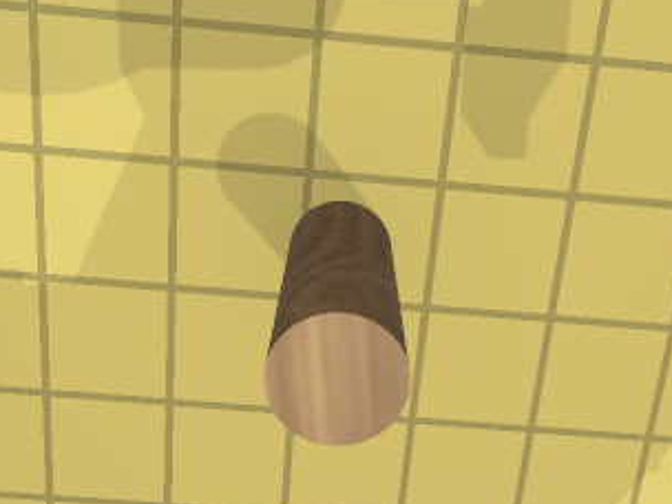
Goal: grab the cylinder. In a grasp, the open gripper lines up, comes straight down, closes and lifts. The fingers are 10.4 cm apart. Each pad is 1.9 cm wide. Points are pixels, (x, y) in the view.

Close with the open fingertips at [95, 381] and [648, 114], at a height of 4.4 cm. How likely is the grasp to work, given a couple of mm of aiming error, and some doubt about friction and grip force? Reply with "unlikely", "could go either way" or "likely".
could go either way
